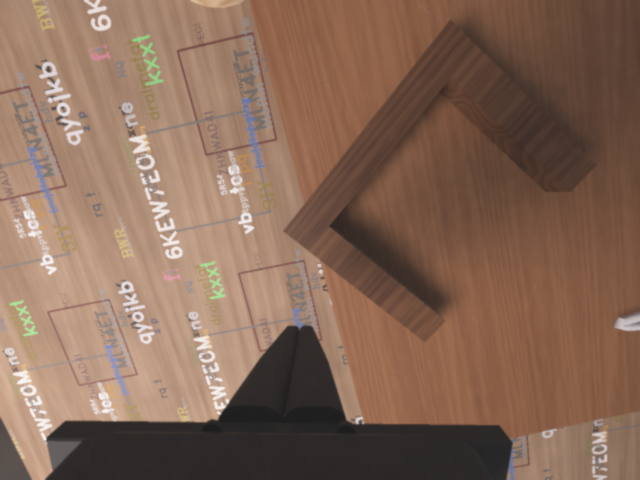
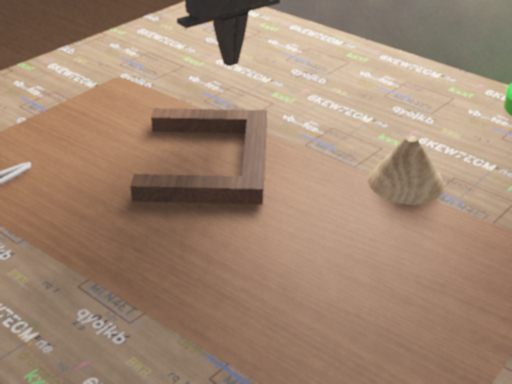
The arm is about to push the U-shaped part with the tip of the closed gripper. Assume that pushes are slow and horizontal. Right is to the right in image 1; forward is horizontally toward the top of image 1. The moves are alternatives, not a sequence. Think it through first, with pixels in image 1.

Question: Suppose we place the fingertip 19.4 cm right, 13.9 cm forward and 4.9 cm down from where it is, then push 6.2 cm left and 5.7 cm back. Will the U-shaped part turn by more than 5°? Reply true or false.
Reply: Center of mass: (412, 182)
Path: (621, 81) to (507, 178)
Looking along the push, its line passes 4.0 cm left of the center of mass.
Pushing on the left turns it clockwise.
Answer: true

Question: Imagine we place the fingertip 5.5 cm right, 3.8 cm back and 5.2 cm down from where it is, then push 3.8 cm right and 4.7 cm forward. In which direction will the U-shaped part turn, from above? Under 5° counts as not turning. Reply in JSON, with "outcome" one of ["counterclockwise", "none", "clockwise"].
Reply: Center of mass: (412, 182)
Path: (379, 342) to (435, 282)
Looking along the push, its line passes 6.1 cm right of the center of mass.
Pushing on the right turns it counterclockwise.
Answer: {"outcome": "counterclockwise"}
